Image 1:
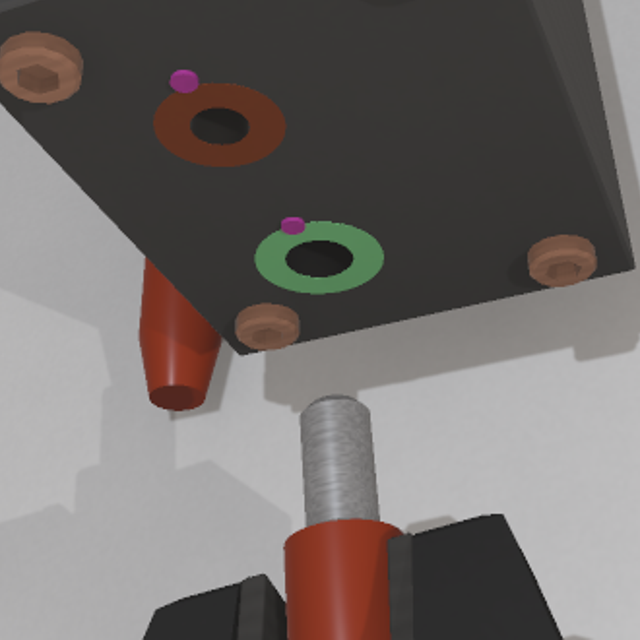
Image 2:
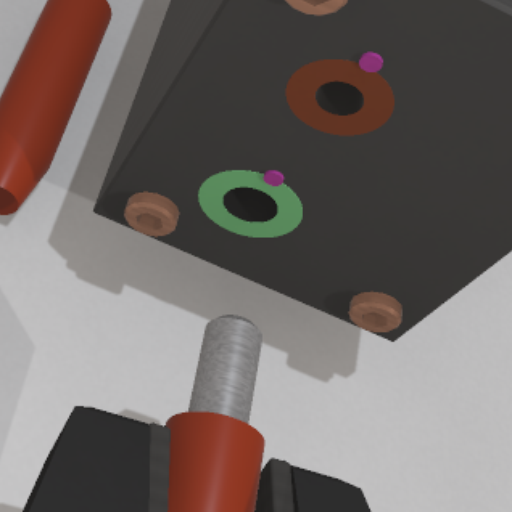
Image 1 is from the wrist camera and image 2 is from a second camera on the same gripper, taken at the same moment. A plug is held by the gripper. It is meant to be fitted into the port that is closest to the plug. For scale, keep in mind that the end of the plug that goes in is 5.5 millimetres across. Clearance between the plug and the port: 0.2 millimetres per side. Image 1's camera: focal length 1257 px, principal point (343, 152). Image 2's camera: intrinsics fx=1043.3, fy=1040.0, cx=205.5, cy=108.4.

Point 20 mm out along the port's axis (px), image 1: (322, 479)
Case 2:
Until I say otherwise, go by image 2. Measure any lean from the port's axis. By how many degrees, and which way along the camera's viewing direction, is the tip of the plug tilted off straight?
2° toward the camera
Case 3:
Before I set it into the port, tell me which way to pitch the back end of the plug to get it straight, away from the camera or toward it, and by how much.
Toward the camera by 2°
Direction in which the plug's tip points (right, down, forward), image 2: [0.18, -0.74, 0.64]
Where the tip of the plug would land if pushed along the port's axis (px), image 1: (330, 253)
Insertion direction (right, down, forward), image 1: [-0.02, -0.79, 0.62]
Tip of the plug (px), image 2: (235, 325)
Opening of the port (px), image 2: (250, 205)
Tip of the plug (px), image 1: (334, 406)
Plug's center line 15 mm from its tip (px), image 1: (348, 598)
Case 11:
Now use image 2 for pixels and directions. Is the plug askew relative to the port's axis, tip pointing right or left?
Left
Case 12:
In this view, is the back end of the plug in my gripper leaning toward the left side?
No
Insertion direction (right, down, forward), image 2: [0.22, -0.72, 0.66]
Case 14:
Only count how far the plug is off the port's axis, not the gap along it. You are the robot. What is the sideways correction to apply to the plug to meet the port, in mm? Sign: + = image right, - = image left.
-1.3 mm
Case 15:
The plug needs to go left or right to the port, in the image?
Left
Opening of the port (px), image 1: (319, 258)
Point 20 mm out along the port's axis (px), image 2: (208, 374)
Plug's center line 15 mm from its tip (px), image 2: (206, 478)
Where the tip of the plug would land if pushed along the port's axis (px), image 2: (262, 207)
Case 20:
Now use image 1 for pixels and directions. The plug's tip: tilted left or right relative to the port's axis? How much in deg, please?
Left, 3°
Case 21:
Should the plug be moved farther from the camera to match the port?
Yes
